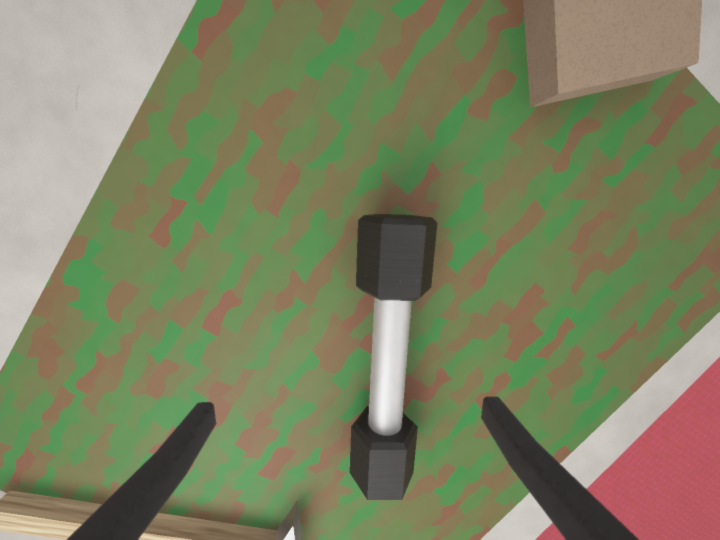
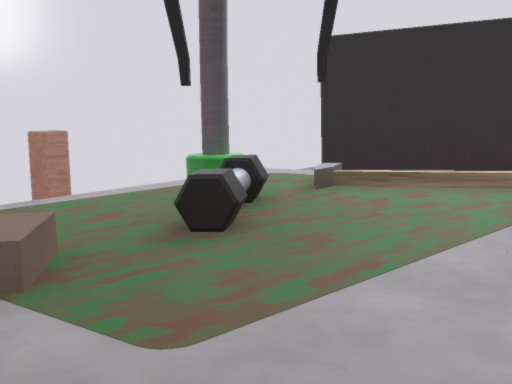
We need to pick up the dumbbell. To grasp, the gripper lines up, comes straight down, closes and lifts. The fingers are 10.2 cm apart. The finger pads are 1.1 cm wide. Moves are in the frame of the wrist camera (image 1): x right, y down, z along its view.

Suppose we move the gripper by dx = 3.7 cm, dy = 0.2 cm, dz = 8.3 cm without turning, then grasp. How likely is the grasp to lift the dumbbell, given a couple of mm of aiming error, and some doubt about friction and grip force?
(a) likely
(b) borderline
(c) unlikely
c

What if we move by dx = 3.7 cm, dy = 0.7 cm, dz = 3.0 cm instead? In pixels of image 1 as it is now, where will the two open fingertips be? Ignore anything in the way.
(323, 398) and (533, 394)
